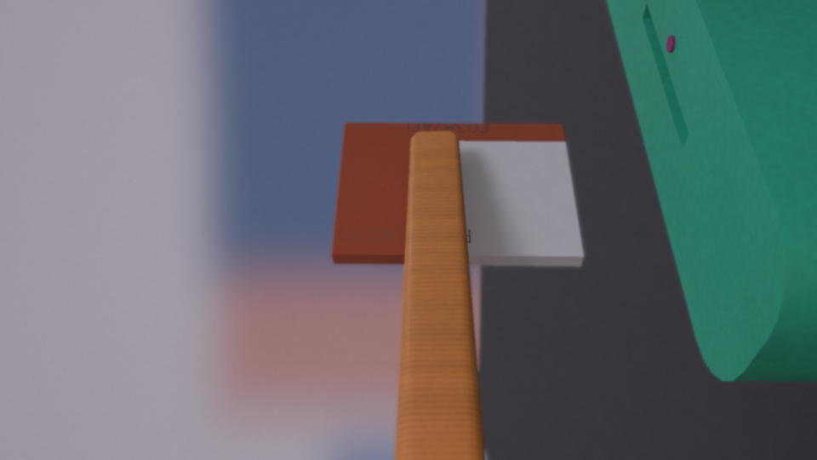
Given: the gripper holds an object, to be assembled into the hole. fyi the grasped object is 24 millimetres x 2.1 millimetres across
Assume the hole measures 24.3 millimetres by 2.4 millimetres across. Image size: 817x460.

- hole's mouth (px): [663, 70]
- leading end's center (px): [572, 190]
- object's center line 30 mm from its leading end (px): [353, 188]
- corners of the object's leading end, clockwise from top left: [563, 124], [585, 256], [582, 266], [561, 134]
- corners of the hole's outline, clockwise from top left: [646, 2], [688, 134], [682, 149], [642, 18]
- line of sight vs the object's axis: 79 degrees
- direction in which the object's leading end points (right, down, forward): [1.00, 0.01, -0.01]
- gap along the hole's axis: 8.5 mm
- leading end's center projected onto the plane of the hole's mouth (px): [634, 191]
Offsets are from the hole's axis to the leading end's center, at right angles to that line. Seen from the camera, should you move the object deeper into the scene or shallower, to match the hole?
Shallower
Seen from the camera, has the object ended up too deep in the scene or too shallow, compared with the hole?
Too deep
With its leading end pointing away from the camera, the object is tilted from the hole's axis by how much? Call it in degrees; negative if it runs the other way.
-1
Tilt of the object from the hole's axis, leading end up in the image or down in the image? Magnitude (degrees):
0 degrees
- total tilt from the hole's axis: 1 degree
